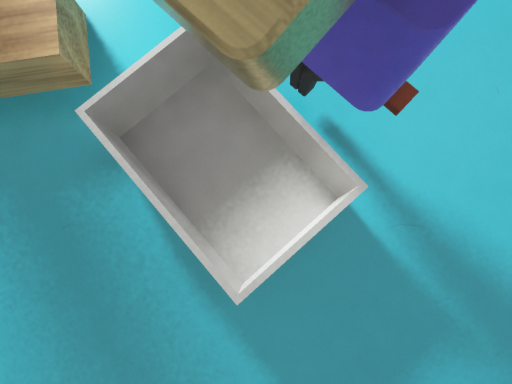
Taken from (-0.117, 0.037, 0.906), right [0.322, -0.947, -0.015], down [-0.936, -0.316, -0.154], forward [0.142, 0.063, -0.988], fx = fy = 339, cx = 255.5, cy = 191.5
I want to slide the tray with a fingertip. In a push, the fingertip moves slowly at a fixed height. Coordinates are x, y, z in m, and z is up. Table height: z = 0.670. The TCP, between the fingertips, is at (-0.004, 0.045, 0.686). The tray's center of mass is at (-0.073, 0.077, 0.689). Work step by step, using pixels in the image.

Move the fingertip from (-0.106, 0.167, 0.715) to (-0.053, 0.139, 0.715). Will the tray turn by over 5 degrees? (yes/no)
Center of mass: (224, 161)
Path: (56, 155) to (134, 88)
Looking along the push, its line passes 0.064 m left of the center of mass.
Pushing on the left turns it clockwise.
Answer: yes
